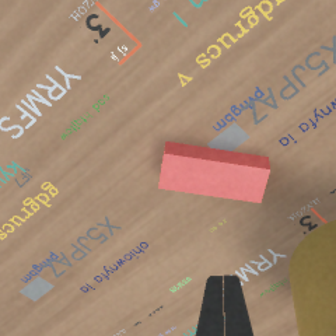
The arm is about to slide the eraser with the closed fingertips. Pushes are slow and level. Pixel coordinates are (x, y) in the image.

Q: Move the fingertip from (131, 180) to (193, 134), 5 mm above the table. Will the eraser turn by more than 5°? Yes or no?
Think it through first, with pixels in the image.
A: In the image, it goes mostly right.
The center of mass is at (214, 172).
The push's line passes above the center of mass.
Pushing right, above the center of mass, turns it clockwise.
Answer: Yes
